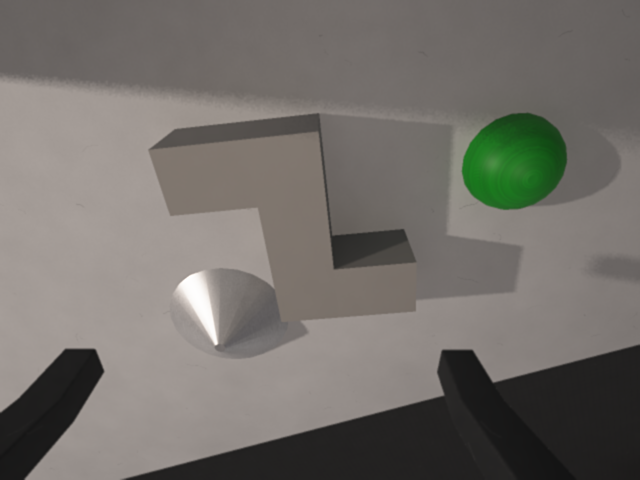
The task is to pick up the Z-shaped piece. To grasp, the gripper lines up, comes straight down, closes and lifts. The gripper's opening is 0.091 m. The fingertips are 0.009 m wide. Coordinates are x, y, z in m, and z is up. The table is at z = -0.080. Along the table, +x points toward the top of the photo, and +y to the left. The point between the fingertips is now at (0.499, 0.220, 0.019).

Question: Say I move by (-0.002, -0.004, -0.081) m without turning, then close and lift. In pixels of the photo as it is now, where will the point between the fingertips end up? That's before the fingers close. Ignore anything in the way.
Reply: (299, 226)

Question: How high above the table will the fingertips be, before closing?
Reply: 0.018 m

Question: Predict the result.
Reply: It's held firmly, and lifts cleanly.
